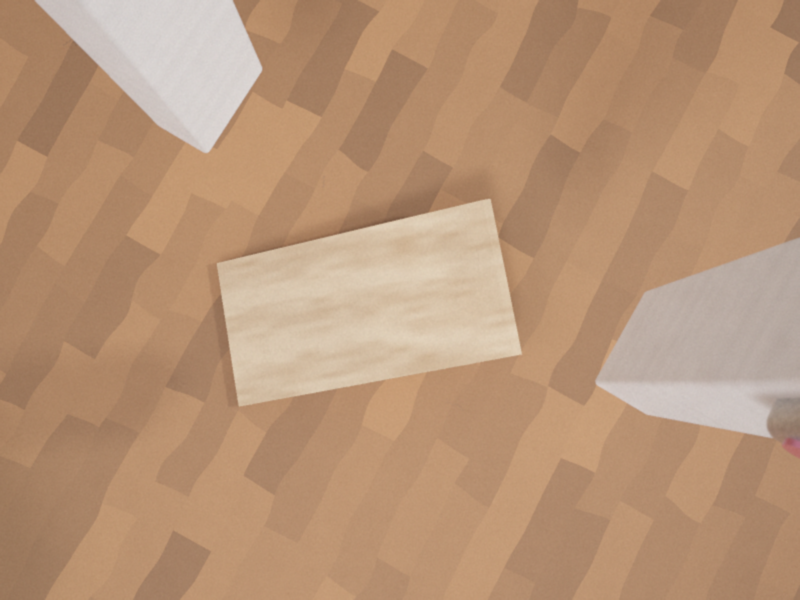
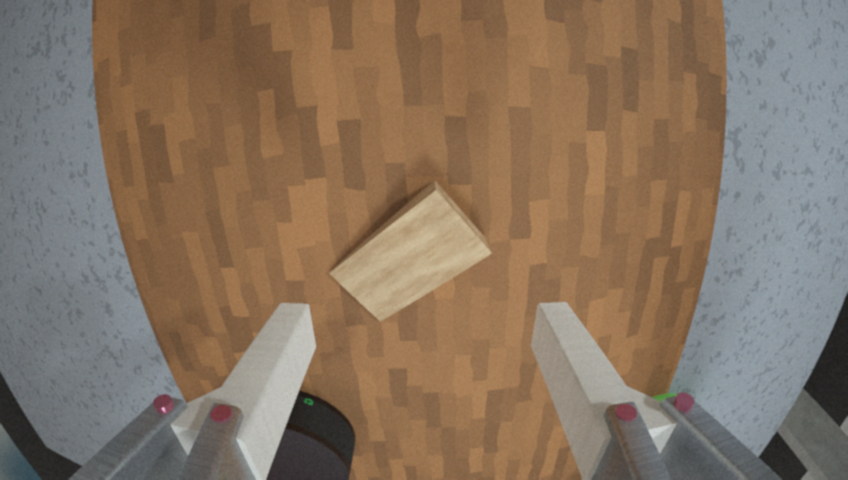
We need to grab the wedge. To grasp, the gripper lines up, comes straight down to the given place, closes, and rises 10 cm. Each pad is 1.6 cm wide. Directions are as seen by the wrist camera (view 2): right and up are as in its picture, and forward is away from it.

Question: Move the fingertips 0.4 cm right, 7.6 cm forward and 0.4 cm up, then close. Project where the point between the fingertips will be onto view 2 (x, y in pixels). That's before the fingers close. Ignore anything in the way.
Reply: [431, 285]

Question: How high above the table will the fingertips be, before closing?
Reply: 1.3 cm

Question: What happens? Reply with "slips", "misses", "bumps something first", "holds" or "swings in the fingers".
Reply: slips

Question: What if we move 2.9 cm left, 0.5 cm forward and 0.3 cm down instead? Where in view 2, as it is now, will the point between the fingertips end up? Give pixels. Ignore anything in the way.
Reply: [333, 332]

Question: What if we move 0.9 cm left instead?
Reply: [393, 328]

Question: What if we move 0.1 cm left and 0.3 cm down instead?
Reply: [421, 337]

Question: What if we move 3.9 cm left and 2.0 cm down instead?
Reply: [302, 387]

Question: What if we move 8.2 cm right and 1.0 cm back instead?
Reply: [679, 322]

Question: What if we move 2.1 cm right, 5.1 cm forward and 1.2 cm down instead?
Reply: [472, 327]

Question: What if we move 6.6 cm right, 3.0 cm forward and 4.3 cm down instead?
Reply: [580, 405]
